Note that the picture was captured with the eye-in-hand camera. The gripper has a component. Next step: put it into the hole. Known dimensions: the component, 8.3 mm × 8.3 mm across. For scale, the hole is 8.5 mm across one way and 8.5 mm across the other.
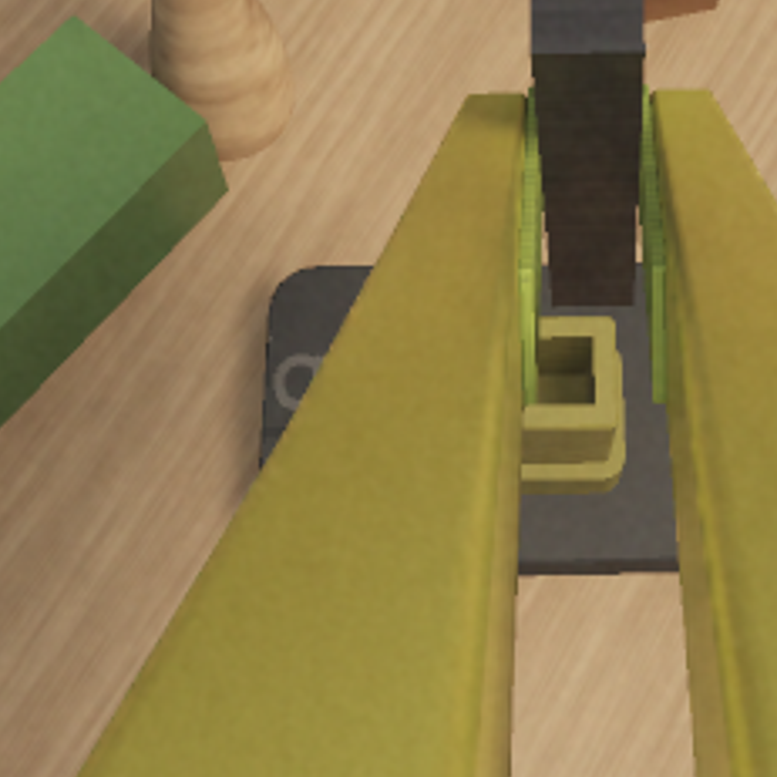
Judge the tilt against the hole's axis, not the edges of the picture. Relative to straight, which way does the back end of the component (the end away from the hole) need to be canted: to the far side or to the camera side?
Far side

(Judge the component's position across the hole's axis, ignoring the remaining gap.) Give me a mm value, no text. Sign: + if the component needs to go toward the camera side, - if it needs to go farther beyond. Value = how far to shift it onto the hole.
-1.1

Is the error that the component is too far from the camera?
No

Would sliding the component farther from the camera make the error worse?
No

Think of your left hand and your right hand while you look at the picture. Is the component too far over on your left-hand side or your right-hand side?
It's too far over on the right-hand side.

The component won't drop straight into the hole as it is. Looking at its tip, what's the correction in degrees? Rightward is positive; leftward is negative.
-3.1°

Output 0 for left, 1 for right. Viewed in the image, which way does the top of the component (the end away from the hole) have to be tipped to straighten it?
1

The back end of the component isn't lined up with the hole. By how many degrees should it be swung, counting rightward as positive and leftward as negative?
+3.1°
